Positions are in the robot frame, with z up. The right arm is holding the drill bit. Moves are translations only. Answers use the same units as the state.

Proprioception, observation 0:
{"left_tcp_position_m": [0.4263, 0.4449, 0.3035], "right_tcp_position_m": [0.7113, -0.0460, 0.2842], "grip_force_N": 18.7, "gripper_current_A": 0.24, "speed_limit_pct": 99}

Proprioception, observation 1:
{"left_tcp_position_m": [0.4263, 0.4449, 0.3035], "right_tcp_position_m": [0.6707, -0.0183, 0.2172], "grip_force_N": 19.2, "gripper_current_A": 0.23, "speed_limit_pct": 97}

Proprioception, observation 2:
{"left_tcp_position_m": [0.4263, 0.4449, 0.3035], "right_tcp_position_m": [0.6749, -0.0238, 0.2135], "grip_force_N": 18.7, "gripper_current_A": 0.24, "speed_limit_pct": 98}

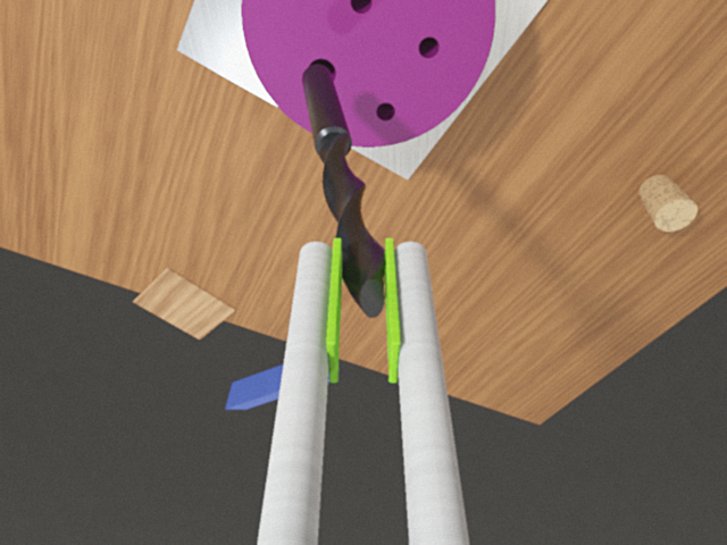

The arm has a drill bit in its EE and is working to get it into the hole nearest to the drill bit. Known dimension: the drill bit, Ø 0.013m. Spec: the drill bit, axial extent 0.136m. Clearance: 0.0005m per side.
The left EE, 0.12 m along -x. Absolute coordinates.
[0.3063, 0.4449, 0.3035]

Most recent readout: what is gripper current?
0.24 A

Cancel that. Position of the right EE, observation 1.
[0.6707, -0.0183, 0.2172]
